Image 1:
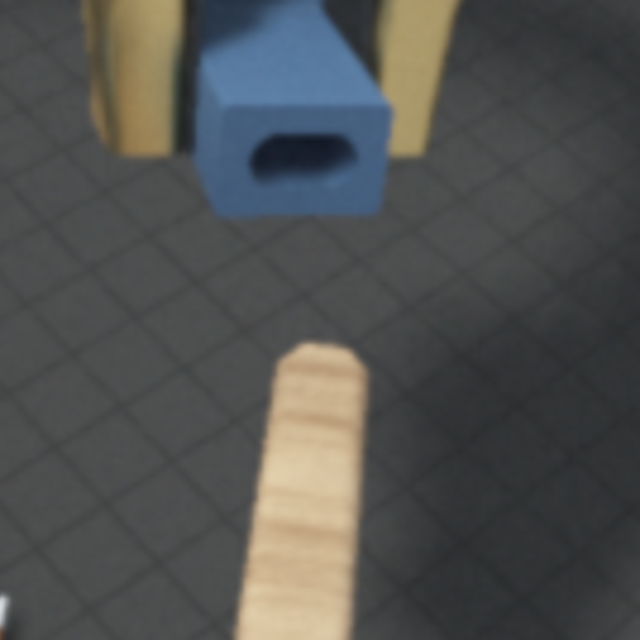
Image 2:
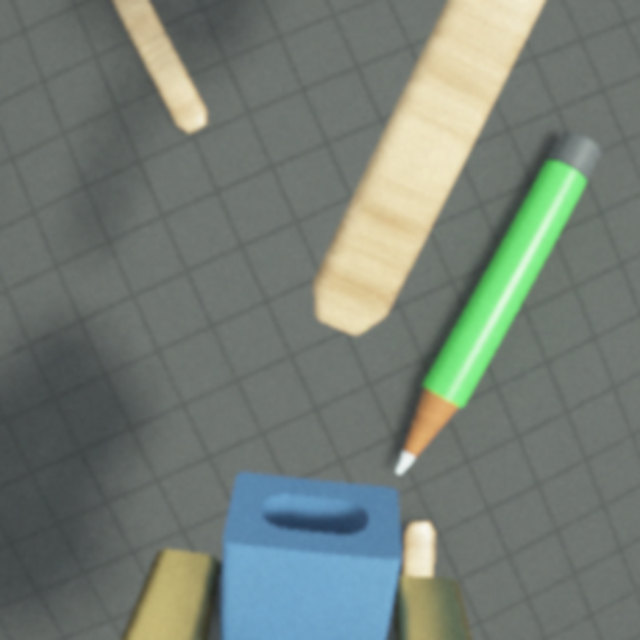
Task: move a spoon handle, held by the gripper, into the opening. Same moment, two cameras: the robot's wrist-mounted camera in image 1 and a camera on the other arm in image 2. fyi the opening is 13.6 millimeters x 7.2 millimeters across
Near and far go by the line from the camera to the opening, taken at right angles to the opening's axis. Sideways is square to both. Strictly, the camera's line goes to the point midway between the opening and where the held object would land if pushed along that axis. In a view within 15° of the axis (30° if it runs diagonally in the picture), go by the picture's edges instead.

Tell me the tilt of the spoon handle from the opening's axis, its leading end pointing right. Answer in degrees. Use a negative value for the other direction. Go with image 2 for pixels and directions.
-18
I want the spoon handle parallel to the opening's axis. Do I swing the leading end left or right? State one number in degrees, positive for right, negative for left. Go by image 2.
18
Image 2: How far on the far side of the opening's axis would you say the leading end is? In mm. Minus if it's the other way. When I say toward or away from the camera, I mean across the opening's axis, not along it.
16
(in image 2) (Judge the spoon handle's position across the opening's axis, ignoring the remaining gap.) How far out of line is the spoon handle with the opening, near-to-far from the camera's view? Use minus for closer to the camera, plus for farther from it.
+16 mm
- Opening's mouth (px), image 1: [303, 160]
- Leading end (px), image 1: [325, 355]
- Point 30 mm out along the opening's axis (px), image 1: [371, 282]
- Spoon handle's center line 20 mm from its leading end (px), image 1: [313, 457]
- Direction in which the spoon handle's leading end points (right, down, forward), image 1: [0.03, -0.50, 0.87]
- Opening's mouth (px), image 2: [315, 514]
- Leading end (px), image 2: [337, 323]
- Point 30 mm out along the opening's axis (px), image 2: [340, 293]
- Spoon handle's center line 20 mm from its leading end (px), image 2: [403, 188]
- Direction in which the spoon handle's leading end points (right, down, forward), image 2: [-0.42, 0.85, 0.30]
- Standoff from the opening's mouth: 19 mm
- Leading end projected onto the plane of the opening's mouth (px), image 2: [323, 447]
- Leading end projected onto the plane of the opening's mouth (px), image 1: [287, 274]
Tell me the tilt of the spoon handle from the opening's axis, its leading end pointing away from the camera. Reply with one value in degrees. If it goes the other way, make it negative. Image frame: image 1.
8
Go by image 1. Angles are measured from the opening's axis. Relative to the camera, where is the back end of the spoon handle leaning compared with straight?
Toward the camera
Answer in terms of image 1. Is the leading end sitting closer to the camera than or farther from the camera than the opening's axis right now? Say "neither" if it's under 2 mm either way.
Farther
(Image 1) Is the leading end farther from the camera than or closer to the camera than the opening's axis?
Farther
